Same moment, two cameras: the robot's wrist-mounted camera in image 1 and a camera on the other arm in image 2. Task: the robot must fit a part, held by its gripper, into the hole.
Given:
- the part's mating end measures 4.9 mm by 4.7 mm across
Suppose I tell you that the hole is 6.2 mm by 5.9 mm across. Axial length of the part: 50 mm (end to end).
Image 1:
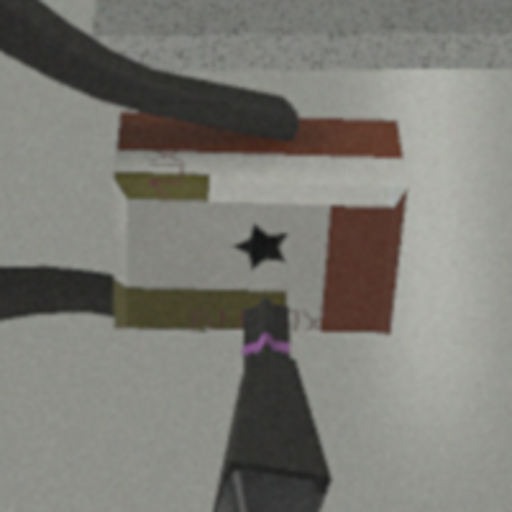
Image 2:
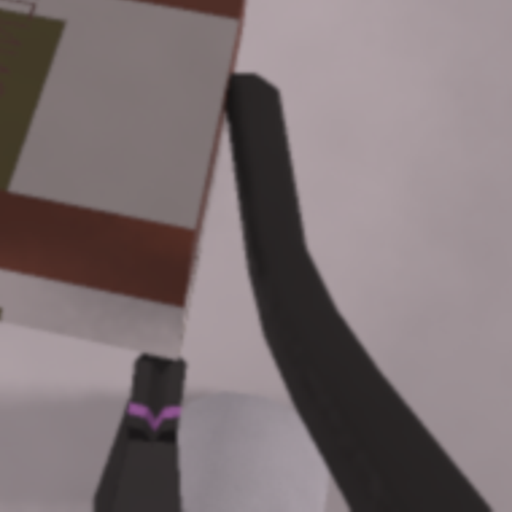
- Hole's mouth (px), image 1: (262, 247)
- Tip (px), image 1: (266, 313)
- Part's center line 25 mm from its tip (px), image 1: (269, 483)
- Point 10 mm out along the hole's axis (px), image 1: (264, 301)
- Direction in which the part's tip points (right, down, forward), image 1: [-0.02, -0.58, 0.81]
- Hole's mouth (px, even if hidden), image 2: (120, 197)
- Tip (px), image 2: (160, 353)
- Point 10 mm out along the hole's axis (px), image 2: (112, 277)
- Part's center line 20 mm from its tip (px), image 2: (143, 492)
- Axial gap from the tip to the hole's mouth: 18.5 mm
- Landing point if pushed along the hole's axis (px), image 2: (177, 210)
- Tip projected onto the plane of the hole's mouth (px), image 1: (263, 211)
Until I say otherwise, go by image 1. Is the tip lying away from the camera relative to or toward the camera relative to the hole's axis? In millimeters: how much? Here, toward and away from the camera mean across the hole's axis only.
Toward, 5.2 mm
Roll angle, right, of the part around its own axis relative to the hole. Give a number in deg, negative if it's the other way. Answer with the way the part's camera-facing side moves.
11
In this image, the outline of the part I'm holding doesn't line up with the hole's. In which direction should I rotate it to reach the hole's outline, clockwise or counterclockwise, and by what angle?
Counterclockwise, 11°.
